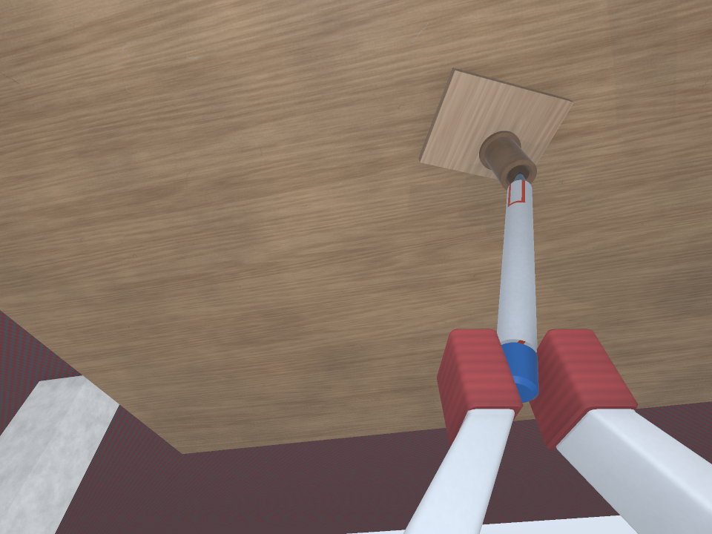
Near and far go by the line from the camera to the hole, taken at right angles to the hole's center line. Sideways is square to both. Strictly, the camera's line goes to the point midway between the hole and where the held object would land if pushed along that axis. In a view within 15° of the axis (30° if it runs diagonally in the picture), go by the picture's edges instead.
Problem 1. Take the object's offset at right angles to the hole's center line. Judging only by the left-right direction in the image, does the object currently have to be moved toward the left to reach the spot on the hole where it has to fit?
Yes

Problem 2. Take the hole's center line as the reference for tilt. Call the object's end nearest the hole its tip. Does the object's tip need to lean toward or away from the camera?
It needs to lean toward the camera.

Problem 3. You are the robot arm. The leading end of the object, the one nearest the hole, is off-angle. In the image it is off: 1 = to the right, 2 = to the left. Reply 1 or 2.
1

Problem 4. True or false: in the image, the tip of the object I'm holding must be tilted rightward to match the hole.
False

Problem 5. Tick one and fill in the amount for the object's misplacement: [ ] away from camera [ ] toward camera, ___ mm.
Toward camera, 1.7 mm

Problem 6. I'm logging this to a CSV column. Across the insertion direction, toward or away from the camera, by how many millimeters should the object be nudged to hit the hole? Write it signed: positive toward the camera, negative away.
-1.7
